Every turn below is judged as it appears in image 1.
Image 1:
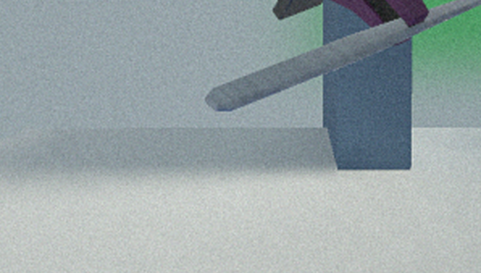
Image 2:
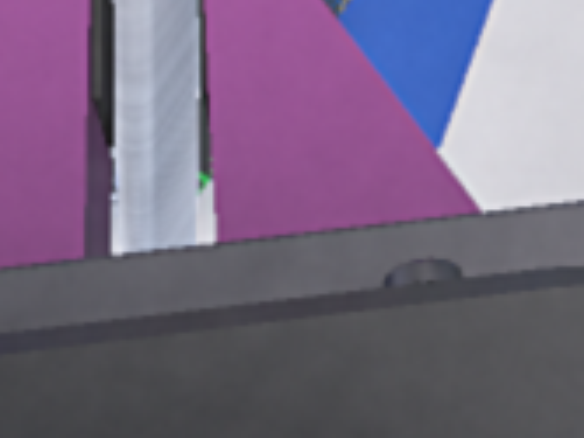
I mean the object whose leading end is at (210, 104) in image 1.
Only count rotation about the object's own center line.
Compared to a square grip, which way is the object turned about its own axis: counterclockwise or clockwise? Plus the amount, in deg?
31 deg counterclockwise
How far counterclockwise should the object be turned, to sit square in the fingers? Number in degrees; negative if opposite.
-31
